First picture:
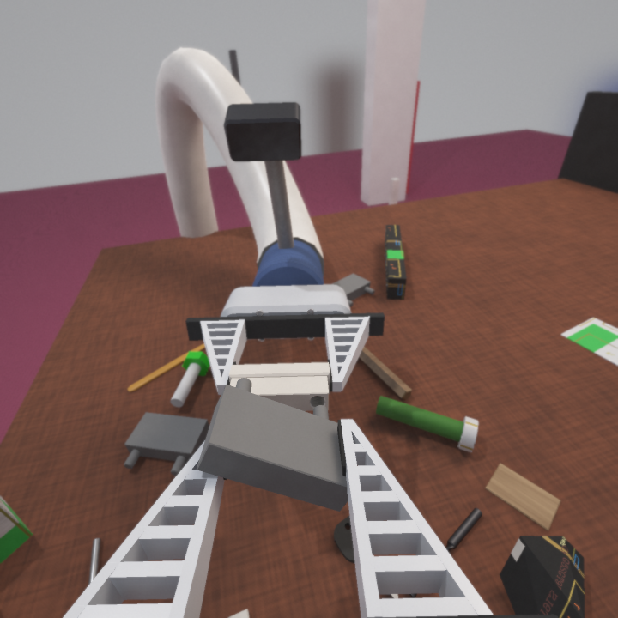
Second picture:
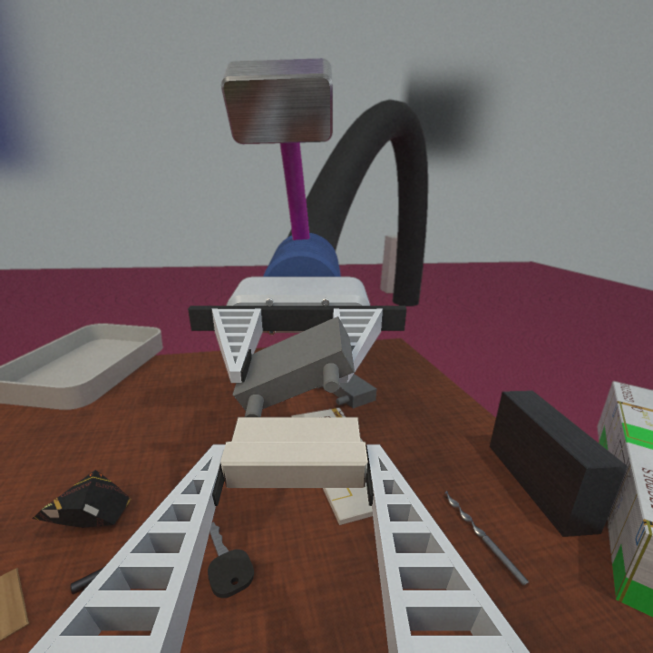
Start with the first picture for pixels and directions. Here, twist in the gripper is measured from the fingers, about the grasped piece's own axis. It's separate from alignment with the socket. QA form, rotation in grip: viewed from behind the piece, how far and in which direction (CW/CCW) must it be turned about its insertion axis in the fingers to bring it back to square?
27° CCW
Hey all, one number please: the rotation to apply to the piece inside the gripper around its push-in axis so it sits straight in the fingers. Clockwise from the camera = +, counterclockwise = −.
-27°
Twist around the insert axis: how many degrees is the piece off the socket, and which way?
27°, clockwise
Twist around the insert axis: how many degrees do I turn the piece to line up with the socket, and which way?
27°, counterclockwise
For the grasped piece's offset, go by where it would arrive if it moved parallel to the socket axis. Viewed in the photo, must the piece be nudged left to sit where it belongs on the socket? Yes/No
Yes
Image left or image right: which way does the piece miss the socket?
Image right
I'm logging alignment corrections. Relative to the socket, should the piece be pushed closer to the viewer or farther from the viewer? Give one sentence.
It should be pushed farther from the viewer.
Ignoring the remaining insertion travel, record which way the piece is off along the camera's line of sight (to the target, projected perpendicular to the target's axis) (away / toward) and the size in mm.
Toward, 8.1 mm
